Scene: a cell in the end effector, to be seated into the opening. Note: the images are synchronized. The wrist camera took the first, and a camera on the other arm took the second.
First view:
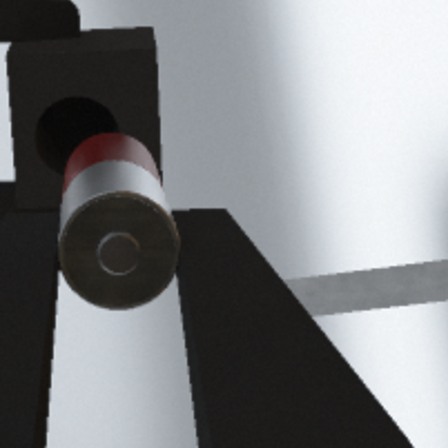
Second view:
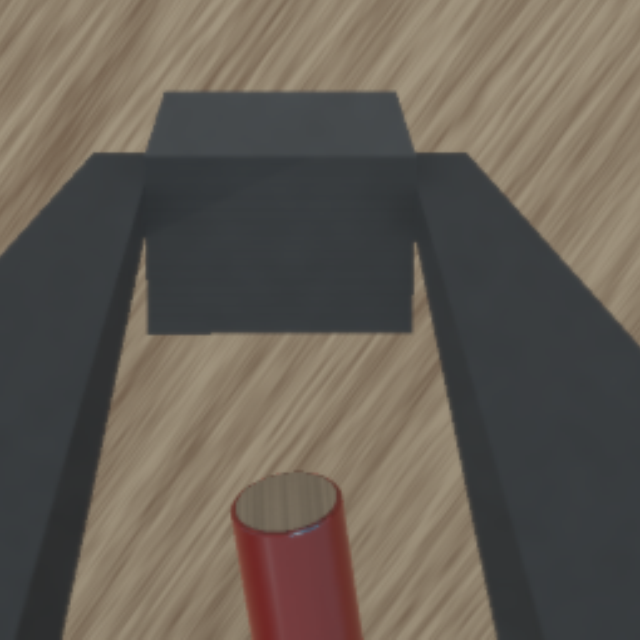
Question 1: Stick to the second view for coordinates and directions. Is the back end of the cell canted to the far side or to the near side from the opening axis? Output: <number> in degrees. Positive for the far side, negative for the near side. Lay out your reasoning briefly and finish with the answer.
Tip at (285, 500)
10 mm back along its center line: (296, 569)
If it were straight, that would be at (285, 571)
The difference has a component of 1.0 px to the far side
At about 4.63 px/mm, that's 1.0 / 4.63 = 0.2 mm
Its back end leans asin(0.2 / 10) = 1° that way, so its tip points to the near side
Answer: 1
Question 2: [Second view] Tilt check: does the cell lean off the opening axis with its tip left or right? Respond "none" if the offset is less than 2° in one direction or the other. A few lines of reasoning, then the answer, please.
Tip at (285, 500)
10 mm back along its center line: (296, 569)
If it were straight, that would be at (285, 571)
The difference has a component of 11.0 px right
At about 7.84 px/mm, that's 11.0 / 7.84 = 1.4 mm
Its back end leans asin(1.4 / 10) = 8° that way, so its tip points left
Answer: left
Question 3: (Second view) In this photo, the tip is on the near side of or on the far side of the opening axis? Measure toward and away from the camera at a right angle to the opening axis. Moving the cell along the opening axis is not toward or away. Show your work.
The second view: tip at (285, 500), opening at (268, 291)
The first view: tip at (111, 177), opening at (77, 137)
Let g be the gap along the axis, d the offset away from the second view's camera, and s the offset to the right in the second view
s ≈ 2.1 mm
In the second view it looks 26.1 mm out along the axis: 0.92 g - 0.39 d = 26.1
In the first view it looks 5.7 mm across the axis (right is positive): 0.99 d - 0.13 s = 5.7
Solving: g = 30.9 mm, d = 6.0 mm
Answer: far side
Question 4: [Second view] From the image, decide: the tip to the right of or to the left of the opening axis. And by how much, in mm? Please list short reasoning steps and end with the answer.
Tip at (285, 500), opening at (268, 291)
Gap along the axis ≈ 30.9 mm
Pushed straight in, it lands at (286, 271)
Its miss has a component of 18.0 px right
Scale that way ≈ 8.41 px/mm
Offset = 18.0 / 8.41 = 2.1 mm
Answer: right, 2.1 mm
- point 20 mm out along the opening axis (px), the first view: (74, 171)
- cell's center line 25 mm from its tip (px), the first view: (114, 209)
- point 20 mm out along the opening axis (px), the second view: (268, 446)
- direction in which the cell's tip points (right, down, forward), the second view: [-0.13, -0.96, -0.24]
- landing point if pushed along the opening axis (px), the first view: (110, 124)
